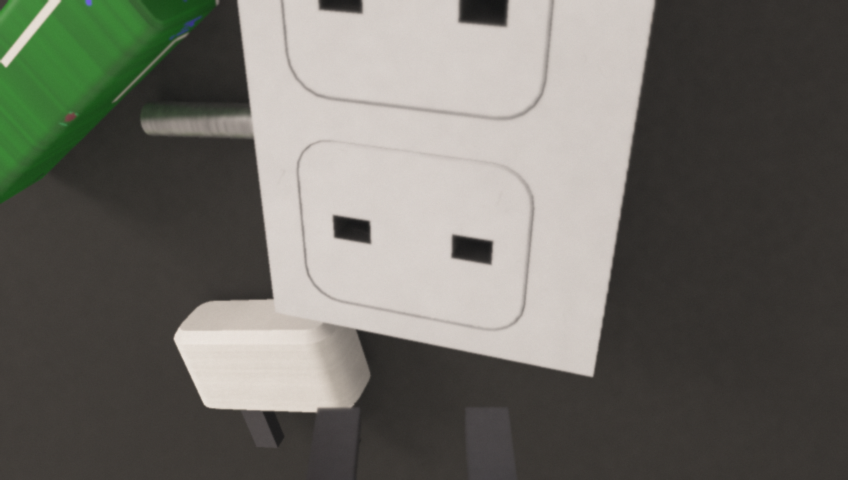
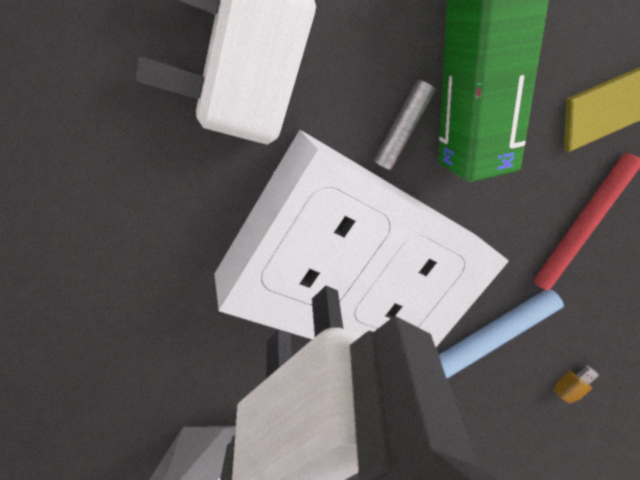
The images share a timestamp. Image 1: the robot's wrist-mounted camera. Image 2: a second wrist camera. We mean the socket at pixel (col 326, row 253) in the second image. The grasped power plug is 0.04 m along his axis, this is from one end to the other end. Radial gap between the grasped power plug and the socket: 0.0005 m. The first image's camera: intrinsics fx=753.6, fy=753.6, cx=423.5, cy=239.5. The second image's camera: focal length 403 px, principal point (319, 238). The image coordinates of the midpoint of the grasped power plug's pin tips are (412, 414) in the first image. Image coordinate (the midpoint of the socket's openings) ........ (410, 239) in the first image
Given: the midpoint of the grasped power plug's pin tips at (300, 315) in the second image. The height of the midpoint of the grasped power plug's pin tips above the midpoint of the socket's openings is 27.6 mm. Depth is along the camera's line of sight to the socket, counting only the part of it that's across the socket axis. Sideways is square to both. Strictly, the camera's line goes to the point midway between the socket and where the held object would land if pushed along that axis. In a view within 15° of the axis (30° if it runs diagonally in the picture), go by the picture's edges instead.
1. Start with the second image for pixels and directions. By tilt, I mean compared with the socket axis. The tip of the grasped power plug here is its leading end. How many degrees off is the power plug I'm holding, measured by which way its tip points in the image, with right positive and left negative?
15°

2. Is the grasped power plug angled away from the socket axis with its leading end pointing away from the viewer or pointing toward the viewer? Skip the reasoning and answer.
Toward

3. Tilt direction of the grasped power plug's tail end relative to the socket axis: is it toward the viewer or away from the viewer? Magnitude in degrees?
8 deg away
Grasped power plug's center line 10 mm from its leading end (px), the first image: (411, 468)
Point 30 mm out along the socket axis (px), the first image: (345, 344)
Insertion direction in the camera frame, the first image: [0.30, -0.50, 0.81]
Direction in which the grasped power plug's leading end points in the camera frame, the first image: [0.00, -0.56, 0.83]
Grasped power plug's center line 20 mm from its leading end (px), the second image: (304, 385)
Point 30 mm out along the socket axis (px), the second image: (359, 308)
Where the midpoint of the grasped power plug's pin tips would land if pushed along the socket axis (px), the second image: (280, 261)
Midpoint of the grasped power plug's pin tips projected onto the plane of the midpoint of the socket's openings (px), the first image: (459, 309)
